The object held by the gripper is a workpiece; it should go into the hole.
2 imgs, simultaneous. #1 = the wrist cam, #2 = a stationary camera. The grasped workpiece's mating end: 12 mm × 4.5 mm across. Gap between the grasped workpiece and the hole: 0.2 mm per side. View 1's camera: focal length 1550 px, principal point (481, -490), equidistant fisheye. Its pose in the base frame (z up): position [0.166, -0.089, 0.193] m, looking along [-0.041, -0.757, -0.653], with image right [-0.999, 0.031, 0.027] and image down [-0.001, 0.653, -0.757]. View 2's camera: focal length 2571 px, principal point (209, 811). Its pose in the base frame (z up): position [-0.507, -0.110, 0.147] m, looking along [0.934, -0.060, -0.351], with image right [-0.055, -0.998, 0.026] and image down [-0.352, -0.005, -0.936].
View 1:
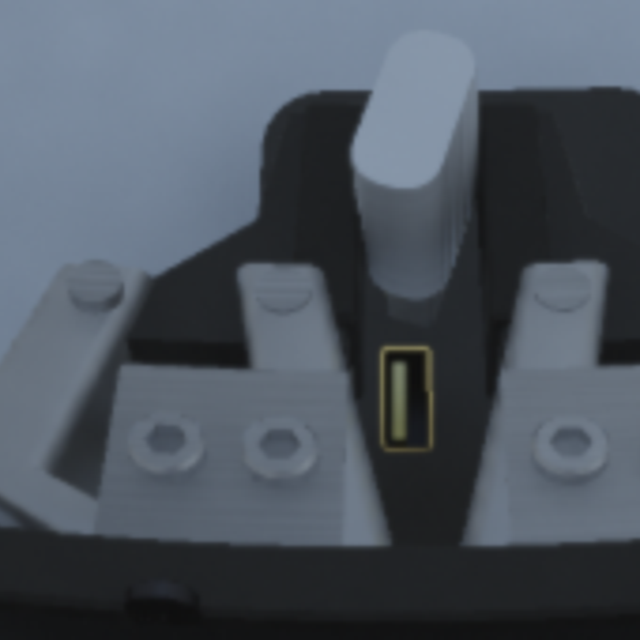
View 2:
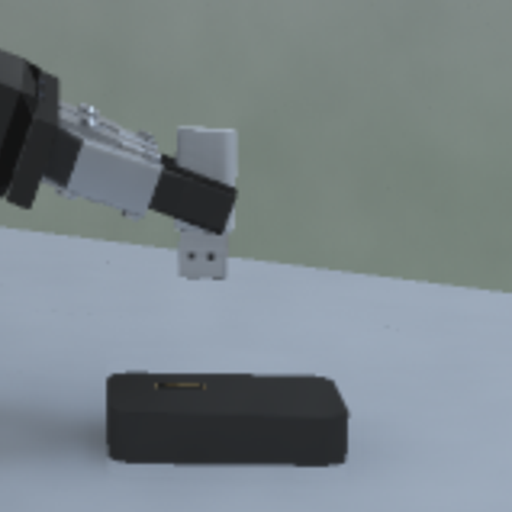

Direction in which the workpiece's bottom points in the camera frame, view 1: [0.00, 0.76, 0.65]
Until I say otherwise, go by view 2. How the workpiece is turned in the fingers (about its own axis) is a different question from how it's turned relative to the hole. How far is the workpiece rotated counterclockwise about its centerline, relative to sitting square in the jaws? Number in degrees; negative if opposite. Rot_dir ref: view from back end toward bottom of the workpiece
-18
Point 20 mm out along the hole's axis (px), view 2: (181, 309)
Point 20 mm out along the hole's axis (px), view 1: (403, 346)
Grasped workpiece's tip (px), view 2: (202, 277)
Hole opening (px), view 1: (406, 398)
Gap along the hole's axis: 28.9 mm
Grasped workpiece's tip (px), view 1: (428, 272)
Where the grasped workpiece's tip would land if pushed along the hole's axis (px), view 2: (200, 388)
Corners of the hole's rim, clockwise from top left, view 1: (384, 349), (427, 349), (429, 448), (384, 448)
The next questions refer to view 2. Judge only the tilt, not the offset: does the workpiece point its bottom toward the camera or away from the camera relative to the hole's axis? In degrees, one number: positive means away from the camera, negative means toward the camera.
-2
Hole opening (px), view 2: (179, 386)
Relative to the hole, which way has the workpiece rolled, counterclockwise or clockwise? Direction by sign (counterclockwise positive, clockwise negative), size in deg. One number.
-18
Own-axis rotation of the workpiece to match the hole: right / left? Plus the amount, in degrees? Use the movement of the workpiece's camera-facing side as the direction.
Right, 18 degrees
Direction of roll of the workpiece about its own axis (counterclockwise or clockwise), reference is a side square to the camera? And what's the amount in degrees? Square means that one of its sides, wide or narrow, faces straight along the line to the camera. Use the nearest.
Can't tell exactly from this view: somewhere between 29 degrees clockwise and 4 degrees counterclockwise. I'd look again from closer, or from another side.
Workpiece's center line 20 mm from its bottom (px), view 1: (421, 193)
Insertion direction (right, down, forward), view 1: [-0.03, 0.76, 0.65]
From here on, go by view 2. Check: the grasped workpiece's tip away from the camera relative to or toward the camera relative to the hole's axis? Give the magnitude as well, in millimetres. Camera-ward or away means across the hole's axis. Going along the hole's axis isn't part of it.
Toward, 2.4 mm
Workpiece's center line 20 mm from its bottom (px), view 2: (205, 198)
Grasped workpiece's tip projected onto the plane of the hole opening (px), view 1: (428, 357)
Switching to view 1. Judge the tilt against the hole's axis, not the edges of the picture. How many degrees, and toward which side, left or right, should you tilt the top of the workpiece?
2 degrees, right
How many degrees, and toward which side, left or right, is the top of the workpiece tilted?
2 degrees, left
